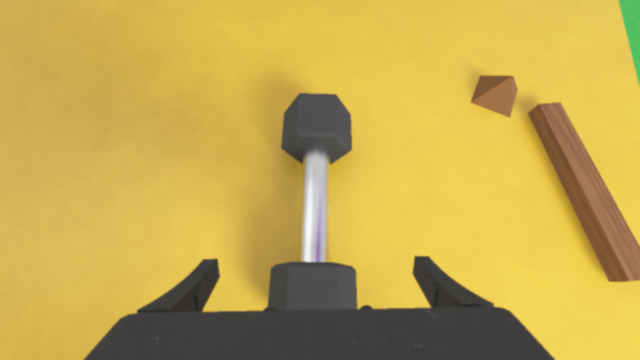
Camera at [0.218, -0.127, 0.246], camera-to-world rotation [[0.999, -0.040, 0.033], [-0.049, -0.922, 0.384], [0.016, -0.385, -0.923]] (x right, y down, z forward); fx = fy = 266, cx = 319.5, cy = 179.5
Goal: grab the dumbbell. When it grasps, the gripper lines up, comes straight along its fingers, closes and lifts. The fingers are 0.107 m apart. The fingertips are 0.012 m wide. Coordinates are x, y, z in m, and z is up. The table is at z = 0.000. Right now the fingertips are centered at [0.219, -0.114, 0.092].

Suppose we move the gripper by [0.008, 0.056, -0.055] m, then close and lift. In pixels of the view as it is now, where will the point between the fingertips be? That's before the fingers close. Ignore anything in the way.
[323, 199]

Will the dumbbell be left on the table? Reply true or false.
true

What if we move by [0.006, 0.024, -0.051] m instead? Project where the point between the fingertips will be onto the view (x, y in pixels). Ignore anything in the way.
[322, 237]

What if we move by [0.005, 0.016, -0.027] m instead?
[323, 244]

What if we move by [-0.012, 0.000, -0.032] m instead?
[299, 271]

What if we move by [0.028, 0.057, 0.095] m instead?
[399, 41]

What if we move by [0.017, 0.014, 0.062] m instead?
[362, 207]

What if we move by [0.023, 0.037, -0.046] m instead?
[343, 218]

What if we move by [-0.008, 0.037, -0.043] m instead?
[303, 220]
